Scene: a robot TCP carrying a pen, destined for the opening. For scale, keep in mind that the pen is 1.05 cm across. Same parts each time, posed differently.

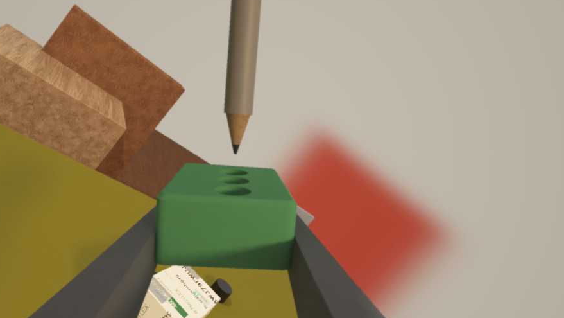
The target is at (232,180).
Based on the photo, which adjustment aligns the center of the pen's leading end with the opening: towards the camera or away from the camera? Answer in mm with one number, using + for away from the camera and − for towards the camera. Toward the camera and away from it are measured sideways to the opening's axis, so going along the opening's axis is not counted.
0
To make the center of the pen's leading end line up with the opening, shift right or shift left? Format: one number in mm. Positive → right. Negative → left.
0
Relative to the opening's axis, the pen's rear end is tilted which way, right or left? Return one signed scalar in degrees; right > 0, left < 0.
0
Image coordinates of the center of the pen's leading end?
(235,153)
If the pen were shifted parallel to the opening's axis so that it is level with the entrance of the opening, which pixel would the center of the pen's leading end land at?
(233,180)

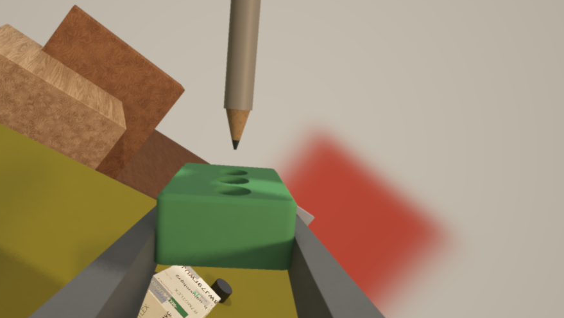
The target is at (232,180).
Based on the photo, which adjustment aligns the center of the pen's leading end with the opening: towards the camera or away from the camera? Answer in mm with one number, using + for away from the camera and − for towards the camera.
0
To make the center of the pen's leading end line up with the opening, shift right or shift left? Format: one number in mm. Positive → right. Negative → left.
0
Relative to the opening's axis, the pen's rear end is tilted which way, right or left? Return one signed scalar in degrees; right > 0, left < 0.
0
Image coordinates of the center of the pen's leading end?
(235,149)
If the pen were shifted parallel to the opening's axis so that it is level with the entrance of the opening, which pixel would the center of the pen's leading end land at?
(232,180)

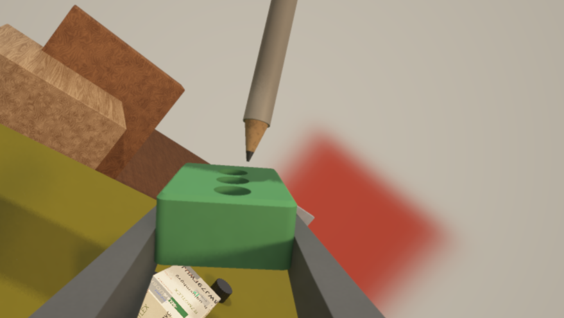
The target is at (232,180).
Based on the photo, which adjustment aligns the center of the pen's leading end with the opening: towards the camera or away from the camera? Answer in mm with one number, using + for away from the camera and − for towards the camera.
2
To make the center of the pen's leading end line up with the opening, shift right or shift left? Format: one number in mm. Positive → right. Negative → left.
-5
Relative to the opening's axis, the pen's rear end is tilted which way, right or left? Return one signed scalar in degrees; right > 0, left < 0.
9
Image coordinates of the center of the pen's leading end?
(247,161)
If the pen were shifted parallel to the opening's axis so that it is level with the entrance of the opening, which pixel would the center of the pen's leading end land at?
(246,182)

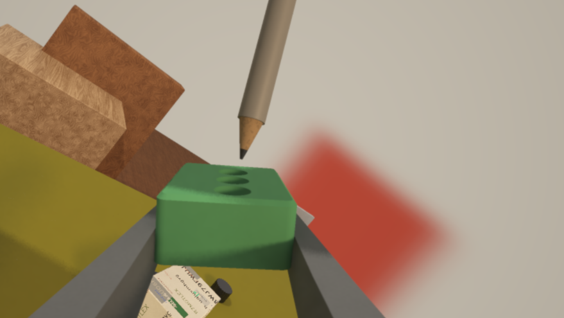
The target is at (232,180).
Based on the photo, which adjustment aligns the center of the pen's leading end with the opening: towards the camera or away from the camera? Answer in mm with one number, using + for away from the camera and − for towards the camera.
3
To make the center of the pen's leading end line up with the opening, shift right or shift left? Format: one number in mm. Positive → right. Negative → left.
-2
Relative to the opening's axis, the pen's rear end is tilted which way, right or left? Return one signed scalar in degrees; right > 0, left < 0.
10
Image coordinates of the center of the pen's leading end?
(241,159)
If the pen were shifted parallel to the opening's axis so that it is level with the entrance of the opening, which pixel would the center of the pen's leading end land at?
(239,182)

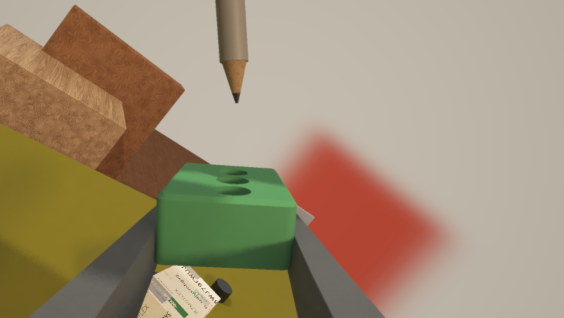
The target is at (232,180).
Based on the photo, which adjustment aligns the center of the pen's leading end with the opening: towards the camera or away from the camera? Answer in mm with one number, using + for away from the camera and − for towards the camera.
-2
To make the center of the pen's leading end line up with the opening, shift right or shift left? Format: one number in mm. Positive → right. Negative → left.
1
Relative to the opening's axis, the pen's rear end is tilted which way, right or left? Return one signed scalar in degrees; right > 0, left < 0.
-8
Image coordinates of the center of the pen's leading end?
(236,103)
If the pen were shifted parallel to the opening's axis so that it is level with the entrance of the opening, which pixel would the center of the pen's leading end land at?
(231,179)

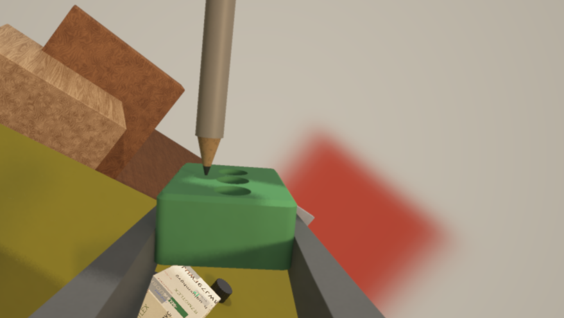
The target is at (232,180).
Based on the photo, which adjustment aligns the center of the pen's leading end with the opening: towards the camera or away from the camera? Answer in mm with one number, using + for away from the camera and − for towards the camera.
-3
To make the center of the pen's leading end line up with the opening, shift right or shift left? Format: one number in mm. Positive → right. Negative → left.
10
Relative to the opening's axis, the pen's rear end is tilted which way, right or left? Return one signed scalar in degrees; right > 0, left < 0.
1
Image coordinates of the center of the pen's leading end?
(206,175)
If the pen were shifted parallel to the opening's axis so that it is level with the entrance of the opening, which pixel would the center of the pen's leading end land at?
(205,177)

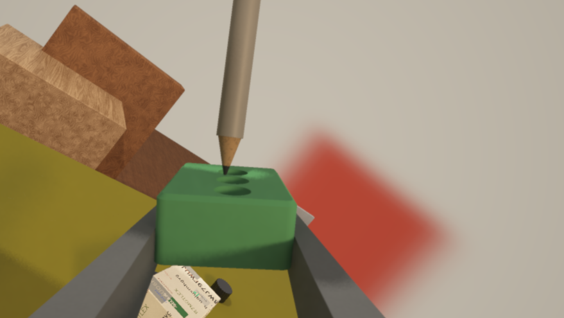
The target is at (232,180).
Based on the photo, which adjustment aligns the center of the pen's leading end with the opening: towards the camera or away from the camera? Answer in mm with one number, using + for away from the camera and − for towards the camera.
-4
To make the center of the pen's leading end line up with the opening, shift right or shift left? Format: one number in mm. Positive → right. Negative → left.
3
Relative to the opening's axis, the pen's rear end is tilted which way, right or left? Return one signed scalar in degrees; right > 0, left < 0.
3
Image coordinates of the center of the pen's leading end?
(224,175)
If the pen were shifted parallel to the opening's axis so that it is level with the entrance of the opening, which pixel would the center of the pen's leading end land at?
(224,177)
